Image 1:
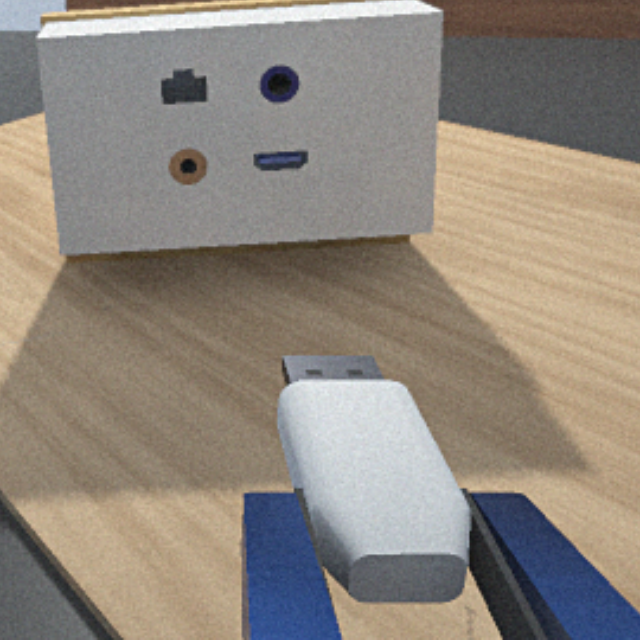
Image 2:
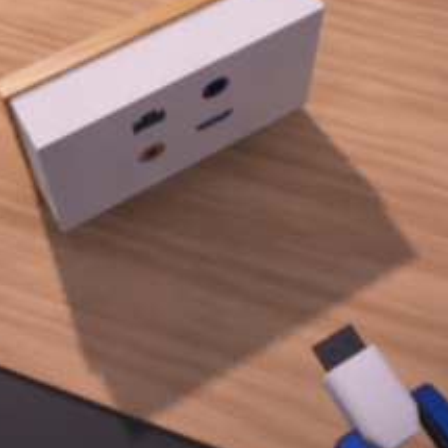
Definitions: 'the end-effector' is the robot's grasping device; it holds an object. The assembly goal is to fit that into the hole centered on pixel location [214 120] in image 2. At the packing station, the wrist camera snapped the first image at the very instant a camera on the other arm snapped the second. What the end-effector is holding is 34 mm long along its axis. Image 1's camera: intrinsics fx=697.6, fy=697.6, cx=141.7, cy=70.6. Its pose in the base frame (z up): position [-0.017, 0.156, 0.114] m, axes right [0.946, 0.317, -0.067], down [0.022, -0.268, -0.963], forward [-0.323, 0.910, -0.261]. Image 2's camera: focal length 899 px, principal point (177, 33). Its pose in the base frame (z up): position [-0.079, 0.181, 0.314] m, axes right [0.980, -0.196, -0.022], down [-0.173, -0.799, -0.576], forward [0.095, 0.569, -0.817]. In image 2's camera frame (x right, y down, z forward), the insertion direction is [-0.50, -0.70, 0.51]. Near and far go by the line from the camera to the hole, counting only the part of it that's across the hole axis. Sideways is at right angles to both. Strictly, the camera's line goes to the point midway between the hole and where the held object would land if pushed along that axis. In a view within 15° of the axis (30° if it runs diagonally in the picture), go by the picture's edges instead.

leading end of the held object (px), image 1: (326, 366)
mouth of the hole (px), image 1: (280, 161)
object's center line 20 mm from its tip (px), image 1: (366, 470)
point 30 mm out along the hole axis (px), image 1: (305, 211)
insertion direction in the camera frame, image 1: [0.00, -0.26, 0.97]
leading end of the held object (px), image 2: (330, 336)
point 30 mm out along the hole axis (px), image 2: (261, 188)
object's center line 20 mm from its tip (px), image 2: (370, 396)
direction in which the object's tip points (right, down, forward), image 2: [-0.50, -0.70, 0.50]
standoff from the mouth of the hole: 81.6 mm
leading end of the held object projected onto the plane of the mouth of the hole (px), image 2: (193, 131)
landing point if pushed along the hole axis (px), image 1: (249, 163)
